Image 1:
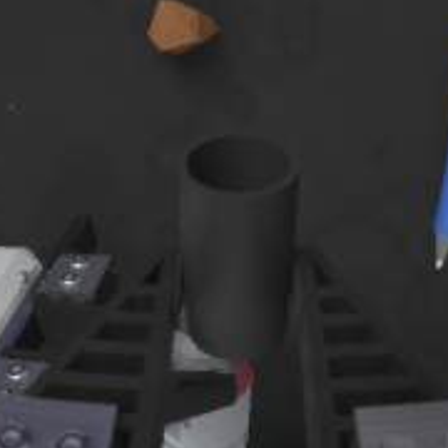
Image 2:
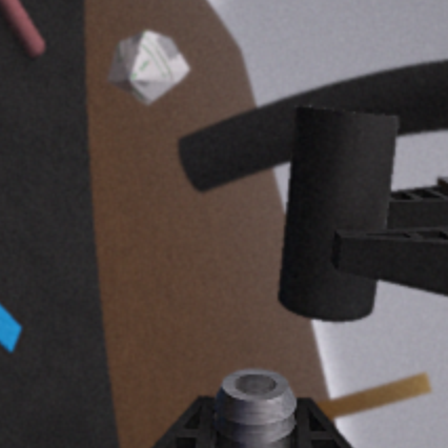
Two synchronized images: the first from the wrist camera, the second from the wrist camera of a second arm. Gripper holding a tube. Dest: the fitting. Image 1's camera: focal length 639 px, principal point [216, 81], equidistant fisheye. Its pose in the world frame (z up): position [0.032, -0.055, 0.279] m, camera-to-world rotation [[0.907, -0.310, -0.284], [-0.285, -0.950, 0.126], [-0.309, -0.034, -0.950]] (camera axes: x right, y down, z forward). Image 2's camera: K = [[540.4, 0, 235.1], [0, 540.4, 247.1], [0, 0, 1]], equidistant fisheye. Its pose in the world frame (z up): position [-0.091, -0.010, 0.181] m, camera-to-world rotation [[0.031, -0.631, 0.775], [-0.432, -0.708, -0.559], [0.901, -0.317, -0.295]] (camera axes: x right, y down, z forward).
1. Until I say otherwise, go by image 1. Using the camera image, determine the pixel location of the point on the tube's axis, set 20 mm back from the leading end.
[238, 249]

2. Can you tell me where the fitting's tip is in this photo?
[202, 320]

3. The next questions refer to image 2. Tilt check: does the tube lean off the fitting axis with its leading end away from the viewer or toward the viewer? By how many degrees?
away, 1 degree

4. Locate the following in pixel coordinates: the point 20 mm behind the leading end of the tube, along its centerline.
[337, 207]

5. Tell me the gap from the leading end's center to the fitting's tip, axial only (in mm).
13.7 mm

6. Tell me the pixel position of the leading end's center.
[325, 303]

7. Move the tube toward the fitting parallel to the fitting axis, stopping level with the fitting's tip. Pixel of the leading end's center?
[321, 362]

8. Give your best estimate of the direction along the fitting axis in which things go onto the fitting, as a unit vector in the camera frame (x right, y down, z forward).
[0.00, 0.97, 0.26]

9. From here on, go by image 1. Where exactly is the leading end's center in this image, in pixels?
[237, 324]

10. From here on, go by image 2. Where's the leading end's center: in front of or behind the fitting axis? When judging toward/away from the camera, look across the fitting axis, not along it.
behind

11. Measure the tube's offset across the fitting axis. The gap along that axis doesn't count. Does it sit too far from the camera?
Yes.

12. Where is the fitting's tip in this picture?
[255, 384]

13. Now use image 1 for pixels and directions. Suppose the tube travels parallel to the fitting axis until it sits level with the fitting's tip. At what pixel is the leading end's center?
[234, 369]

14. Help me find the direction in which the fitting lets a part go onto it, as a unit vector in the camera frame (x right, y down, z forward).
[-0.02, 0.93, 0.38]

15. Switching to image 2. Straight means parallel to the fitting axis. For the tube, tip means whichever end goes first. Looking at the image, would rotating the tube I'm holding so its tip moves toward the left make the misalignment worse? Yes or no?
Yes

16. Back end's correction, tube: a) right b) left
b

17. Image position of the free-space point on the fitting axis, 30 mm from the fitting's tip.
[257, 235]

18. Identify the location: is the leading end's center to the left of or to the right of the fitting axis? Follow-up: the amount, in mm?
right, 13.5 mm

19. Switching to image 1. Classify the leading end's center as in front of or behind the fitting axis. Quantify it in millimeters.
in front, 15.4 mm

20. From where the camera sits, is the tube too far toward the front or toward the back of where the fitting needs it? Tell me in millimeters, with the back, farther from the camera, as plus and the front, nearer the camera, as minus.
-15.4 mm
